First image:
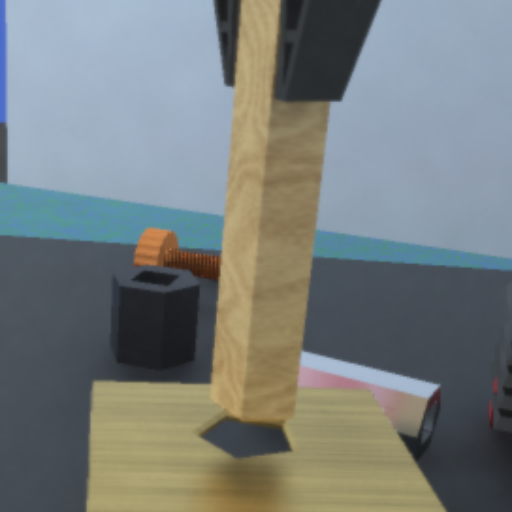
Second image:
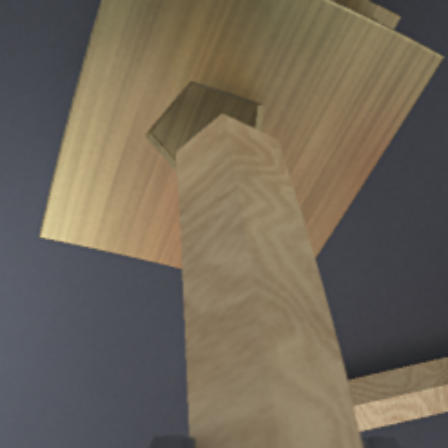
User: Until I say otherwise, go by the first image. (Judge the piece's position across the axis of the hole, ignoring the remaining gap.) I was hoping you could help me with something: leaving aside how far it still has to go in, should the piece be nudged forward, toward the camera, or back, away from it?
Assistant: back
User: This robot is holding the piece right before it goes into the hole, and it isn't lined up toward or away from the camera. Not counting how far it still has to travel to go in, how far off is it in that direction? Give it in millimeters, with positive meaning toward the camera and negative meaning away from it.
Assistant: +2.7 mm
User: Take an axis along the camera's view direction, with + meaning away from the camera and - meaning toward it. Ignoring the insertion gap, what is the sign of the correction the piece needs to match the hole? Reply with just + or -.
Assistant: +
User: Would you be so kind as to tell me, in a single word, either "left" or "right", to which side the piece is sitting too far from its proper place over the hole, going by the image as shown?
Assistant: right
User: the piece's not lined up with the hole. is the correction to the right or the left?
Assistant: to the left
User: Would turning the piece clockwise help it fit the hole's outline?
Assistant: No.
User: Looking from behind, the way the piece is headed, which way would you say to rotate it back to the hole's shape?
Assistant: Counterclockwise.
